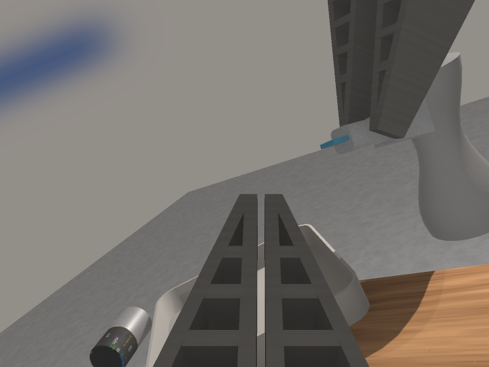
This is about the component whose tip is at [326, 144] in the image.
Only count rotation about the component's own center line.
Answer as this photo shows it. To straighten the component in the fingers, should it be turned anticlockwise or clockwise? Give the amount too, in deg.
clockwise, 9°
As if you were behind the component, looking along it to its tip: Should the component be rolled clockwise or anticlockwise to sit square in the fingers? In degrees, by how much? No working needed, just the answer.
anticlockwise, 9°
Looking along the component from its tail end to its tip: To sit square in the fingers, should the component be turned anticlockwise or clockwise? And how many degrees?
anticlockwise, 9°
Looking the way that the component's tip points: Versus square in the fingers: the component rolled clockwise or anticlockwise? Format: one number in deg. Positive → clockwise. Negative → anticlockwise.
9
